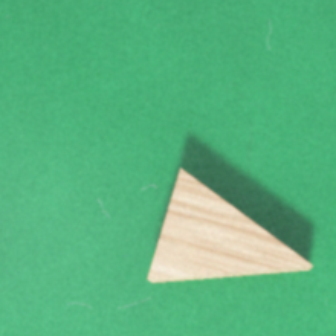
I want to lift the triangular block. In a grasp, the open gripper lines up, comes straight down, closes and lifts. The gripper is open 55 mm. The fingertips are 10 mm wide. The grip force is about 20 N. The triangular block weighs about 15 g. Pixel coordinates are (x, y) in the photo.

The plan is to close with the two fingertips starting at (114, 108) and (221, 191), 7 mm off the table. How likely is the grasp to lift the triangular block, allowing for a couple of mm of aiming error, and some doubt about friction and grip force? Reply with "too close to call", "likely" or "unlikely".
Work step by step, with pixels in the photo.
Way in: a finger hits the triangular block at (222, 200).
Answer: unlikely
